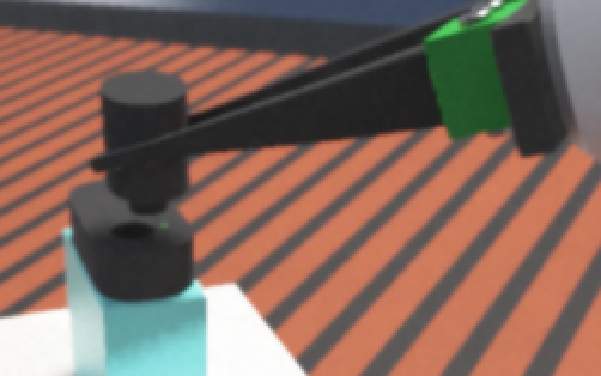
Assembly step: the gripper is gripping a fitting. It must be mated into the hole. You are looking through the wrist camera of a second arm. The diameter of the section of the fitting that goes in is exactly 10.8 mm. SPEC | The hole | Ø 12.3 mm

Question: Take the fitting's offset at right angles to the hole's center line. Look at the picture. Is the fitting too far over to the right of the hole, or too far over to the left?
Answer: right

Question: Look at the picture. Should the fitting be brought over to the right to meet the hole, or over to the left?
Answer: left

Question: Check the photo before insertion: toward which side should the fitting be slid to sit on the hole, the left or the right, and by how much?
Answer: The left, 5 mm
